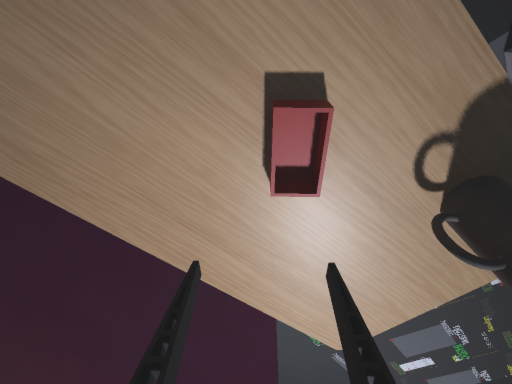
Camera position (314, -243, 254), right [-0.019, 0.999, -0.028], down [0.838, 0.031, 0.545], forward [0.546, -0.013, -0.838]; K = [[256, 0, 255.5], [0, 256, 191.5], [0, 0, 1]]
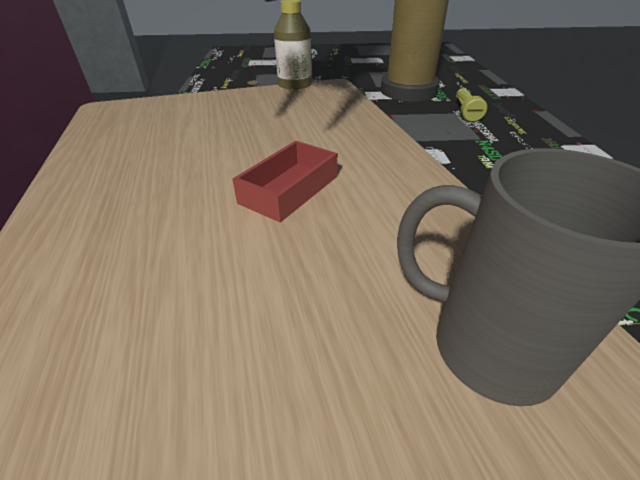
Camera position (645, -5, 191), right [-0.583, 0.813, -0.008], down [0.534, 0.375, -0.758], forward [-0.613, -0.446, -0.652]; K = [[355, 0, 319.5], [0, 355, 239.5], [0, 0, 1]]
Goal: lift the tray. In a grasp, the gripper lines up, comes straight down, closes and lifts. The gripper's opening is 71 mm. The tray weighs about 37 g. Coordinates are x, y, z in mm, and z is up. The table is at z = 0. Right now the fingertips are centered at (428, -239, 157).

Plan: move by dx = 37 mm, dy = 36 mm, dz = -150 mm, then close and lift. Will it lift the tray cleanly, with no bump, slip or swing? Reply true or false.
true

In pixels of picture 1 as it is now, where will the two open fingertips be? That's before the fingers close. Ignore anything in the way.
(262, 185) and (326, 186)

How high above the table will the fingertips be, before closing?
8 mm

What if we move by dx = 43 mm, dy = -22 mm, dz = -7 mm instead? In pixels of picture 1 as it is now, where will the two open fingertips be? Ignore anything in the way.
(175, 301) and (280, 303)

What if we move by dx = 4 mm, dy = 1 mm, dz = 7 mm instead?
(200, 282) and (330, 284)
